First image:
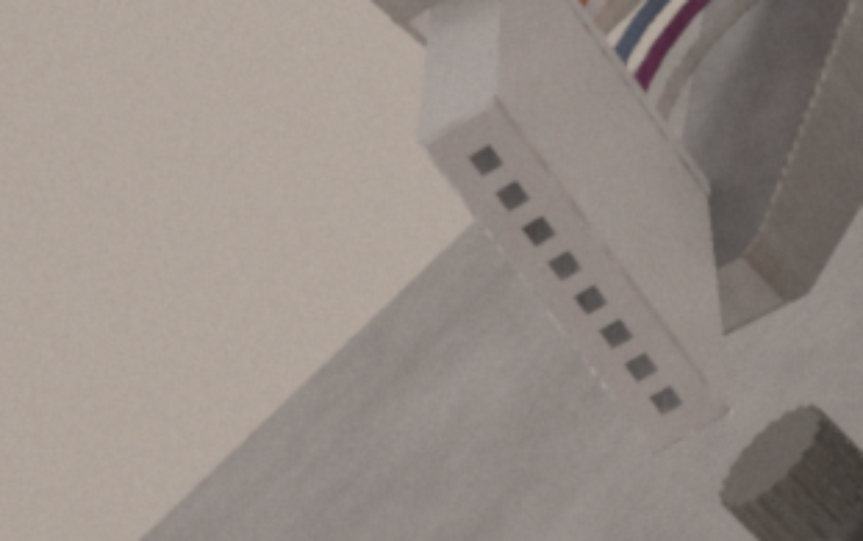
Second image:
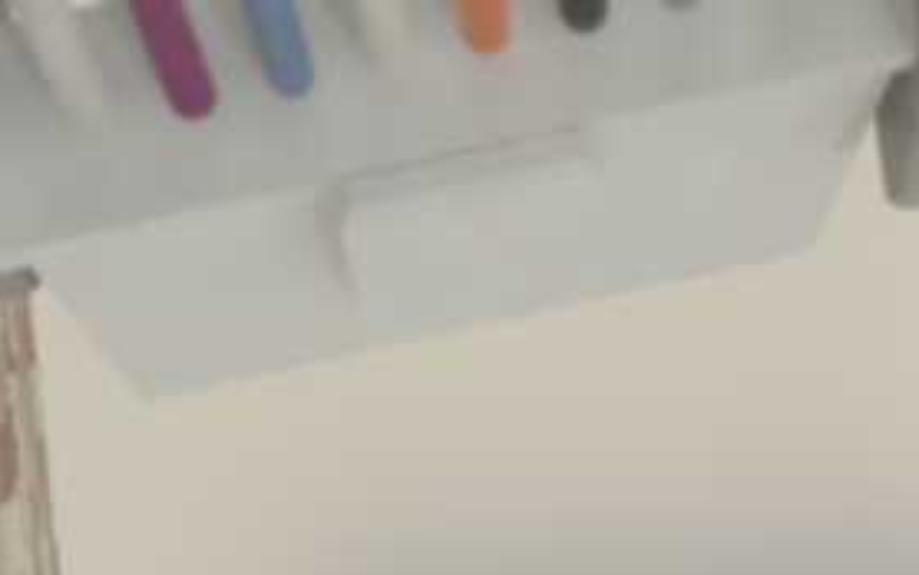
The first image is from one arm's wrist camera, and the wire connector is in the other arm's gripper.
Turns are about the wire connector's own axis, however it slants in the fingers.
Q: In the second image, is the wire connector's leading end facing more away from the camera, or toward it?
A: Away
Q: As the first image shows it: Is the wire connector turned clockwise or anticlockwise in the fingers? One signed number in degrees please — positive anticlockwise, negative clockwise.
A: -7
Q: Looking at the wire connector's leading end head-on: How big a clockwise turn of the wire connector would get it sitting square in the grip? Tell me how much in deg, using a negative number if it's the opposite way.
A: -7
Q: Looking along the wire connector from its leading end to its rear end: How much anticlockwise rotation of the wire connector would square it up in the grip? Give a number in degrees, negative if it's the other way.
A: +7
